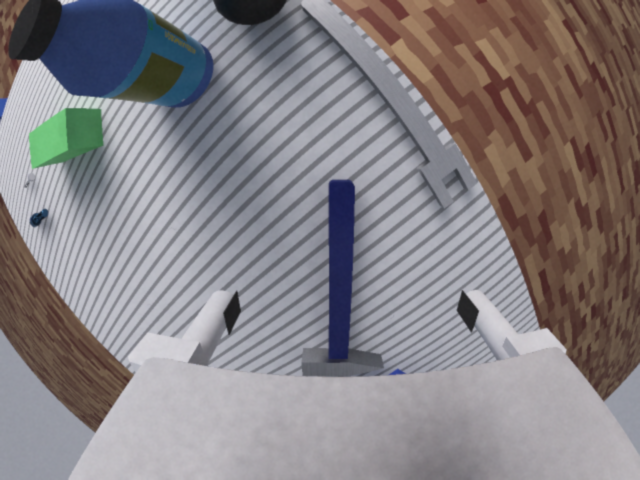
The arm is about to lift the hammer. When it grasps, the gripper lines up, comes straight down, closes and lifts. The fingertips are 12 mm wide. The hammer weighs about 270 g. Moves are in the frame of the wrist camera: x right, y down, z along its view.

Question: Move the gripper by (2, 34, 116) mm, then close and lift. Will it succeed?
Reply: Yes.
